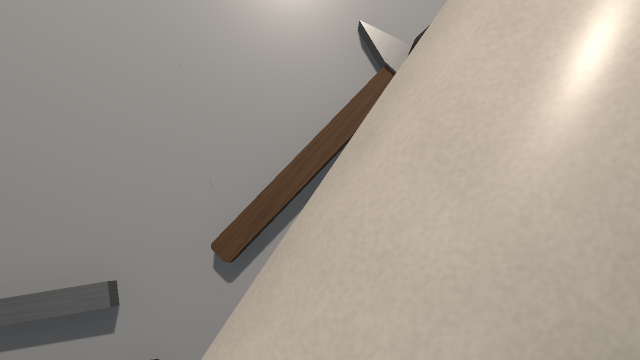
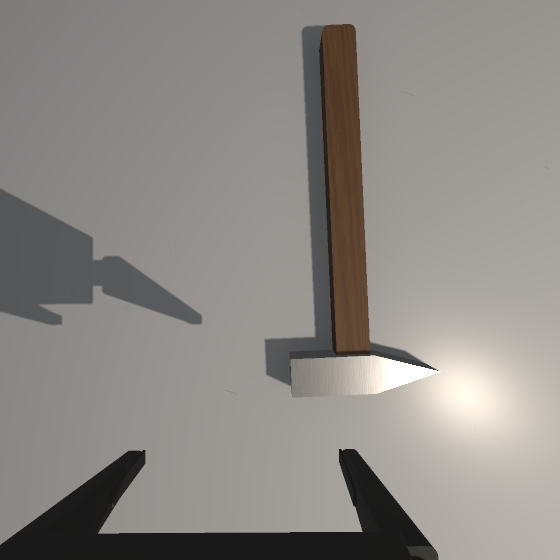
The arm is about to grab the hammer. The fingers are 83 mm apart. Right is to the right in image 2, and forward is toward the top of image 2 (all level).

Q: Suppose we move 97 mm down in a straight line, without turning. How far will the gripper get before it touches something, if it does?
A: About 92 mm
